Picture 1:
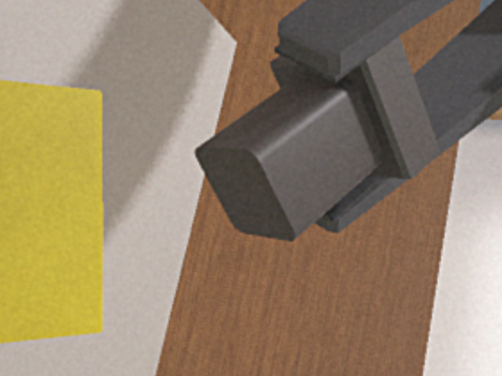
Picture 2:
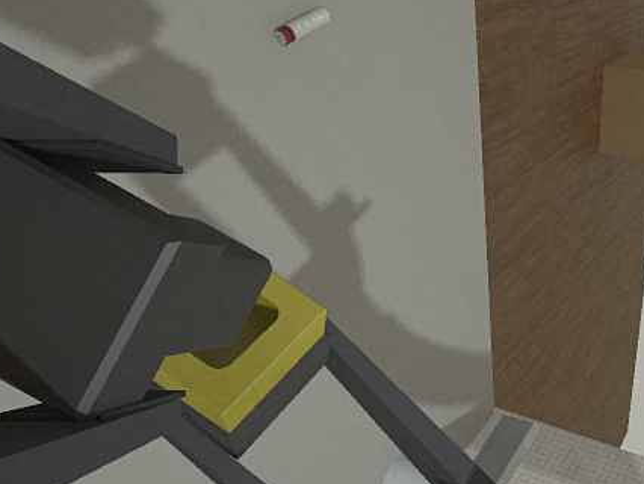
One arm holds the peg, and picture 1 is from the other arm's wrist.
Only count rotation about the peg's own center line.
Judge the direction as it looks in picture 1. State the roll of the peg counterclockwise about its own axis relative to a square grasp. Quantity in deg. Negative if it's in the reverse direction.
29

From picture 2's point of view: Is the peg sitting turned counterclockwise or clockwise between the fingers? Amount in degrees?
clockwise, 29°
